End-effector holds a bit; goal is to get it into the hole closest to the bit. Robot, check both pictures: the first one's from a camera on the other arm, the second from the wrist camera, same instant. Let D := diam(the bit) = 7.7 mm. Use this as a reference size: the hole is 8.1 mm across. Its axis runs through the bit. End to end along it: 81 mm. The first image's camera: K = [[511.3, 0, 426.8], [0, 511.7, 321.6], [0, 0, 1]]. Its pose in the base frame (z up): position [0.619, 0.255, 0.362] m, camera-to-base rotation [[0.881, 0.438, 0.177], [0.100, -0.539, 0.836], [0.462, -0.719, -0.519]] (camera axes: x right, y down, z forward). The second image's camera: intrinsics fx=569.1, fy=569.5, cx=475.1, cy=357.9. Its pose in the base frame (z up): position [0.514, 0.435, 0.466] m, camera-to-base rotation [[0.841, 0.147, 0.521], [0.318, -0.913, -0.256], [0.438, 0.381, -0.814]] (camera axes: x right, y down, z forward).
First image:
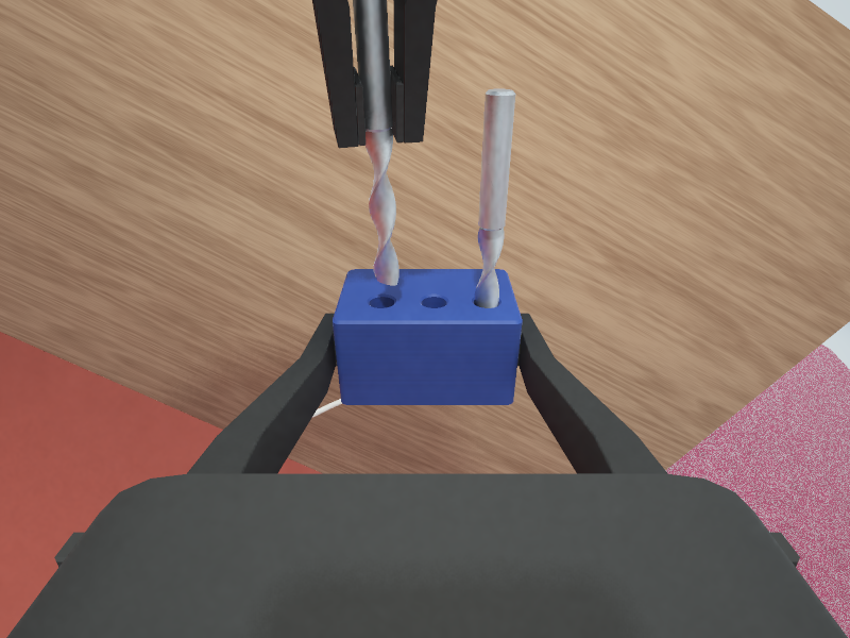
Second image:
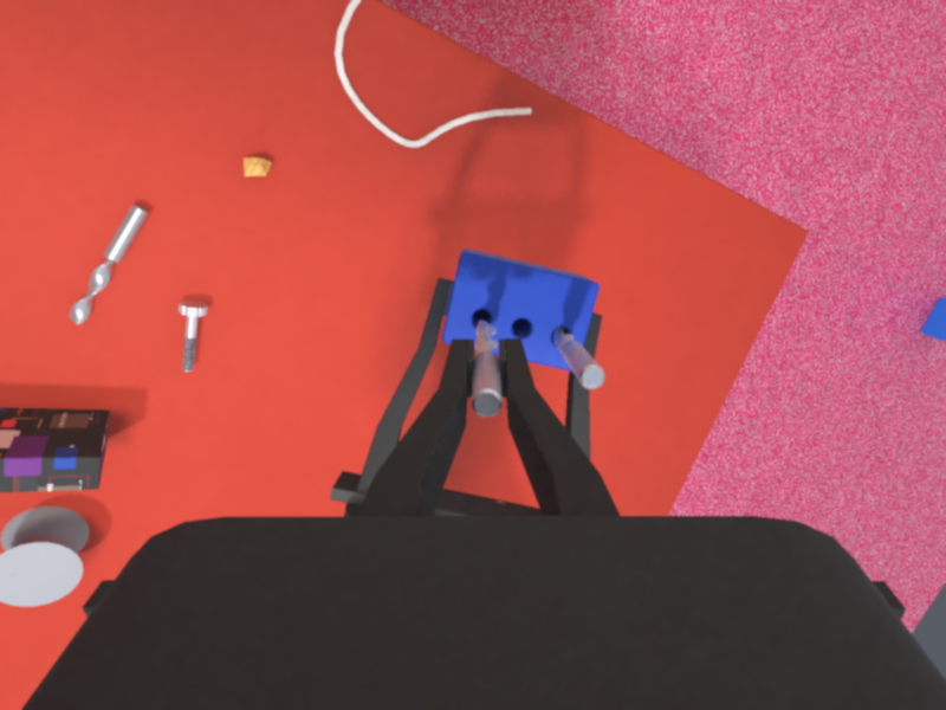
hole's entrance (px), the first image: (381, 301)
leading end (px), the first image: (387, 281)
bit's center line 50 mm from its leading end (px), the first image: (376, 106)
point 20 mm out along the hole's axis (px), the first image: (378, 241)
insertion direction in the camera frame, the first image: [0.00, 0.86, 0.51]
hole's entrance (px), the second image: (481, 319)
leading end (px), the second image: (486, 327)
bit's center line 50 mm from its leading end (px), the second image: (486, 366)
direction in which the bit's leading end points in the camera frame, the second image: [0.02, -0.29, 0.96]
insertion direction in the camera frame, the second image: [-0.01, -0.24, 0.97]
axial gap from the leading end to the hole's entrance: 7.7 mm
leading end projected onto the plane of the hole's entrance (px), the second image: (485, 324)
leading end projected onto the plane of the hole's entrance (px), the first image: (388, 303)

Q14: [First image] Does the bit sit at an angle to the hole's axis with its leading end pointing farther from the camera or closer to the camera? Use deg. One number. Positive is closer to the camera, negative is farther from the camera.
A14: -3.2

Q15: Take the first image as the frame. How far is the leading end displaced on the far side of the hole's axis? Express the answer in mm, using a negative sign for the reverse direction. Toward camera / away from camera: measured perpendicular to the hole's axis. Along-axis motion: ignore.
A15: -1.8

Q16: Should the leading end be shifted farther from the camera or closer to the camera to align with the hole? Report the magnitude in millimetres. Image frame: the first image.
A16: farther, 1.8 mm

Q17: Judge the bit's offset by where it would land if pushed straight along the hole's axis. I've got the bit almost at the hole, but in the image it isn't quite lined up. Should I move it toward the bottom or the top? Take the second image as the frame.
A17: top

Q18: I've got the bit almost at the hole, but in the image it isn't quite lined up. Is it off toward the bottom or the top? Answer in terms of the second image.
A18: bottom
